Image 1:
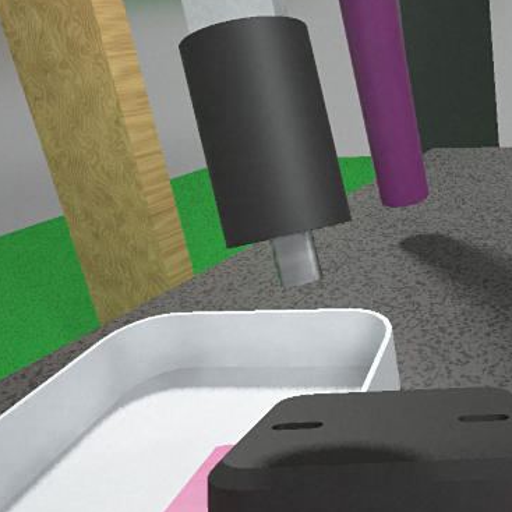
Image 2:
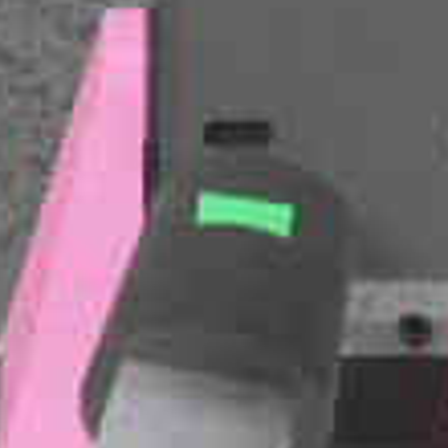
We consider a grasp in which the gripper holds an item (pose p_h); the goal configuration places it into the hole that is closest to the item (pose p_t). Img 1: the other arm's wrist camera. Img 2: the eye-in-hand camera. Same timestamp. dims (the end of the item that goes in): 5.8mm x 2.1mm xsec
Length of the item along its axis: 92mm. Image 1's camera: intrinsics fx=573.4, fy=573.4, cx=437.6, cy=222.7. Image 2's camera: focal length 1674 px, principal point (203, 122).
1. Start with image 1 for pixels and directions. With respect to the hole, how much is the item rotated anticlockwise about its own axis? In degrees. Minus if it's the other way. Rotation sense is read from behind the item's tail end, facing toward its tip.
-5
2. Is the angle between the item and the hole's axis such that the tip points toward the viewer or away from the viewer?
Away
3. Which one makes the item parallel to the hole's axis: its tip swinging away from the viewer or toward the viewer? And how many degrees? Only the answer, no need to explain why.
2° toward
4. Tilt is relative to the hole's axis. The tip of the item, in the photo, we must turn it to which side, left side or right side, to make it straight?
left
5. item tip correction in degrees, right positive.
-12
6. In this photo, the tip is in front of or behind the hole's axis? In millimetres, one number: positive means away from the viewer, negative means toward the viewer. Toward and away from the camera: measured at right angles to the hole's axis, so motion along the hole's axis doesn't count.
1.2
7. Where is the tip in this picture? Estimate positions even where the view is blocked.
(302, 283)
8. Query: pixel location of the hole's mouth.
(297, 425)
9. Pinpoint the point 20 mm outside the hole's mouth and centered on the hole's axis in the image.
(293, 271)
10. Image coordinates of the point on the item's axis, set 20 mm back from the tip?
(267, 137)
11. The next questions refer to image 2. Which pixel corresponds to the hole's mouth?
(238, 134)
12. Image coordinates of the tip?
(261, 194)
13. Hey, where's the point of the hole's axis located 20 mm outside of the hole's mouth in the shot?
(253, 218)
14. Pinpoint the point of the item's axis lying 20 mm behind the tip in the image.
(229, 315)
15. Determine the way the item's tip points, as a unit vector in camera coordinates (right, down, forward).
[0.15, -0.40, 0.90]
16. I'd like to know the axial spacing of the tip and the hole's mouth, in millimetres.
18.2
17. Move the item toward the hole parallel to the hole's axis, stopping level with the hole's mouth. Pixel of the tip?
(246, 120)
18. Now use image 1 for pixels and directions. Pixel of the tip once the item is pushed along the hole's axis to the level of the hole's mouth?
(305, 422)
